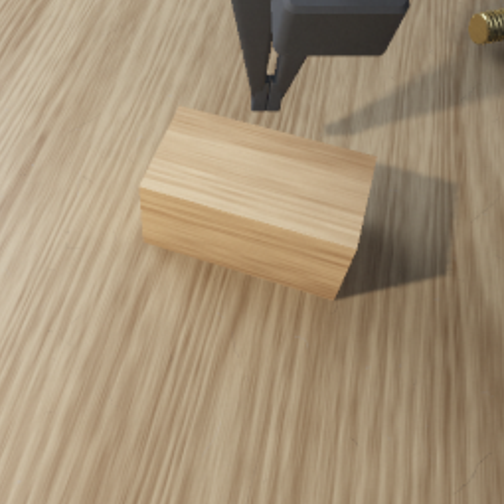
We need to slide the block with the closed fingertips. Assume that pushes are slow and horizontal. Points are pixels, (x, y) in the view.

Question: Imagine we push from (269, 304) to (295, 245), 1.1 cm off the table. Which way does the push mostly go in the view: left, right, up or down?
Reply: up

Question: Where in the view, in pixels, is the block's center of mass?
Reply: (254, 201)

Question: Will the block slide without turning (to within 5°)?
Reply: No
